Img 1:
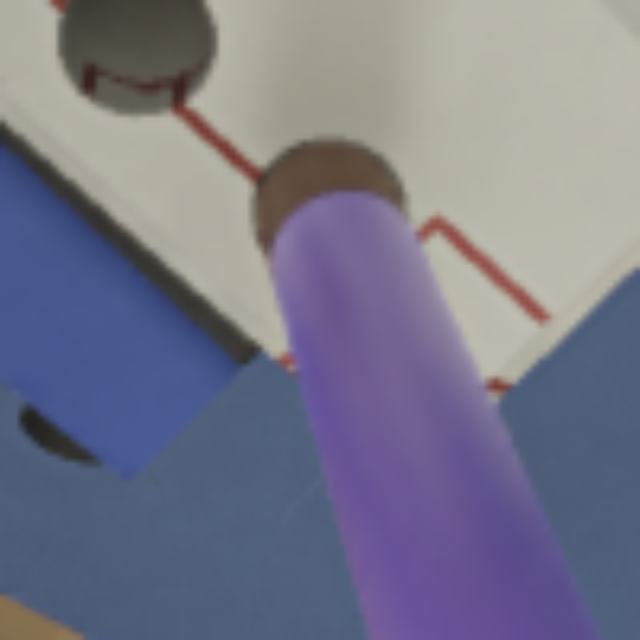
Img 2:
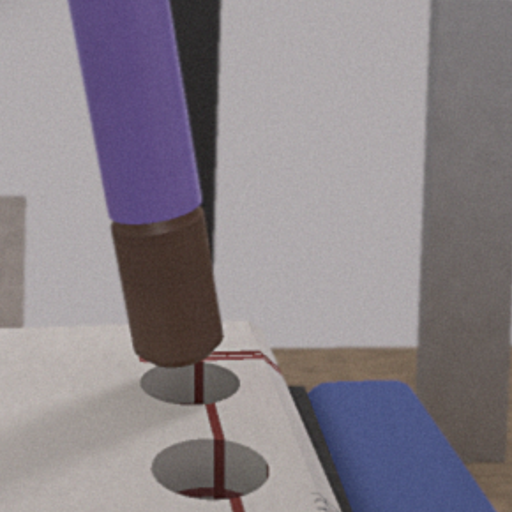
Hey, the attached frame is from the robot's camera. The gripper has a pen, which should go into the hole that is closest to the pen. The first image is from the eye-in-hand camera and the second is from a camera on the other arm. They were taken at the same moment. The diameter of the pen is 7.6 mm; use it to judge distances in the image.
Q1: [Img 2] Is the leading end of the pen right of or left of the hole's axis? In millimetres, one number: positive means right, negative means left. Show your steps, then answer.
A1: Leading end at x=180, y=351, hole at x=189, y=382
Gap along the axis ≈ 3.2 mm
Pushed straight in, it lands at x=180, y=387
Its miss has a component of 9.3 px left
Scale that way ≈ 11.96 px/mm
Offset = 9.3 / 11.96 = 0.8 mm
Answer: -0.8

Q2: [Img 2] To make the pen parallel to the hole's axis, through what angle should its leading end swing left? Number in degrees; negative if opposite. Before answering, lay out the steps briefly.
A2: Leading end at x=180, y=351
20 mm back along its center line: x=139, y=120
If it were straight, that would be at x=177, y=114
The difference has a component of 38.3 px left
At about 12.83 px/mm, that's 38.3 / 12.83 = 3.0 mm
Its rear end leans asin(3.0 / 20) = 9° that way, so its leading end points right
Answer: 9
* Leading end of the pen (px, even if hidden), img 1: x=326, y=209
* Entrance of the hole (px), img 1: x=329, y=212
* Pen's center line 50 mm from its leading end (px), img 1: x=426, y=484
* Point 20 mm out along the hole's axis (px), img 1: x=325, y=352
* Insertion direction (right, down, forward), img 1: [-0.05, -0.30, 0.95]
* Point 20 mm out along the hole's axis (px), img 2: x=187, y=151
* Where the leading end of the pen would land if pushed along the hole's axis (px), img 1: x=326, y=189

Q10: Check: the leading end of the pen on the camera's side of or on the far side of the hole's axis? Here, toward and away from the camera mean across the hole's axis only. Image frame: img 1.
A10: Camera's side

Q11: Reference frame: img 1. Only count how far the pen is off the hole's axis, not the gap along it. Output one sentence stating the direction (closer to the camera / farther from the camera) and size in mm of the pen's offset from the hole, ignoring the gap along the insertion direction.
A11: The pen is 1.3 mm closer to the camera.

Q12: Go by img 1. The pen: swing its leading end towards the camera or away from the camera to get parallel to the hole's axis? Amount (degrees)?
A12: Towards, 7°
